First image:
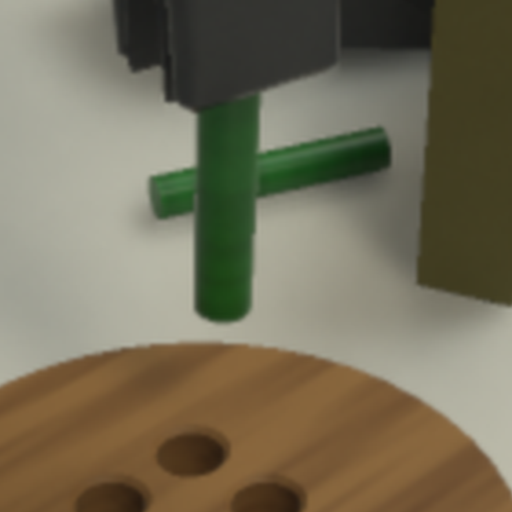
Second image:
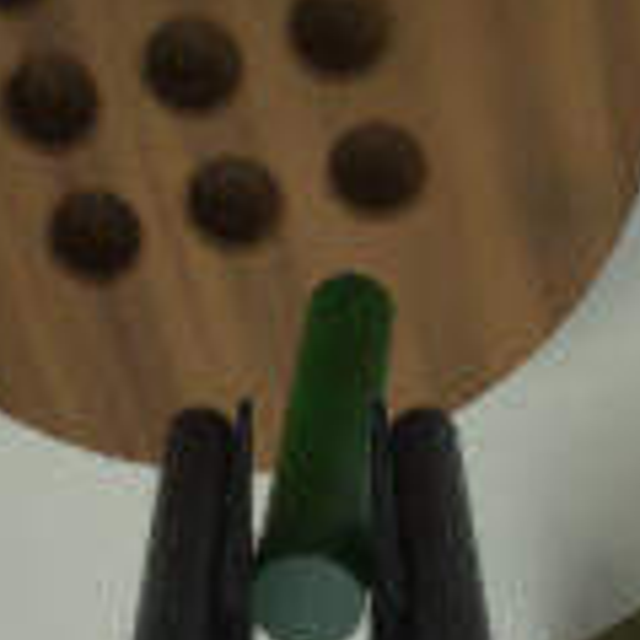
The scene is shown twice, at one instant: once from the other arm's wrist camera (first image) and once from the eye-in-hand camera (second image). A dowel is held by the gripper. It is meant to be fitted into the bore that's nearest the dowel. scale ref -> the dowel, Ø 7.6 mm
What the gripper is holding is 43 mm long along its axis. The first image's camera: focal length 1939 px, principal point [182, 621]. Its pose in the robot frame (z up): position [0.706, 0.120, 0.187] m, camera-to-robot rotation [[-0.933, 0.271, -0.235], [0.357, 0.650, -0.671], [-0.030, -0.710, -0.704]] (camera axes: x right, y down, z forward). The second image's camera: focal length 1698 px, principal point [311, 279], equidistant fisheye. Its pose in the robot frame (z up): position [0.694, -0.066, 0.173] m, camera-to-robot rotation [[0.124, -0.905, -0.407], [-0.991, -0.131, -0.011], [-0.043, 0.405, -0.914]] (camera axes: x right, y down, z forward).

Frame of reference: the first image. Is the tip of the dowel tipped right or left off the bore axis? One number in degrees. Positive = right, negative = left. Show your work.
Tip at [222, 305]
20 mm back along its center line: [226, 172]
If it were straight, that would be at [219, 169]
The difference has a component of 6.4 px right
At about 8.25 px/mm, that's 6.4 / 8.25 = 0.8 mm
Its rear end leans asin(0.8 / 20) = 2° that way, so its tip points left
Answer: -2
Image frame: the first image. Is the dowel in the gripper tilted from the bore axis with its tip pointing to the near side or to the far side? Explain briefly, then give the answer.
If it were straight, the dowel would be seen about 54° from end-on
It's seen about 53° from end-on
Its rear end leans 54 - 53 = 1° to the near side, so its tip points to the far side
Answer: Far side
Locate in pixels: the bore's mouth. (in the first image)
[190, 450]
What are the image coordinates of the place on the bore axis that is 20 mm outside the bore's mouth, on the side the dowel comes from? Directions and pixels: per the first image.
[186, 331]
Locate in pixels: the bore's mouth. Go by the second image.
[378, 170]
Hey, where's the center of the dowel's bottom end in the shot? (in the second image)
[350, 312]
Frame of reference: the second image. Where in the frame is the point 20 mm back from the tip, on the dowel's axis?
[333, 428]
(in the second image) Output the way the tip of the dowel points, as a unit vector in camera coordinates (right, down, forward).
[0.09, -0.42, 0.90]
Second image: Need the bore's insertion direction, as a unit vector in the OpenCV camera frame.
[0.04, -0.40, 0.91]
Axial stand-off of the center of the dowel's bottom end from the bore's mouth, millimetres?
24.0 mm
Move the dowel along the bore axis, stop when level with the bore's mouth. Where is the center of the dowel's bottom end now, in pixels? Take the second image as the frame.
[356, 210]
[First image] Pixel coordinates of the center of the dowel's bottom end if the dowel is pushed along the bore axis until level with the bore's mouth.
[225, 449]
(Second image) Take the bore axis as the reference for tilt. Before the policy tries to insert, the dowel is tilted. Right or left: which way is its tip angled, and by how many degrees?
Right, 2 degrees
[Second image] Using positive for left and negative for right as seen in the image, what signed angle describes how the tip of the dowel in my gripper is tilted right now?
-2°
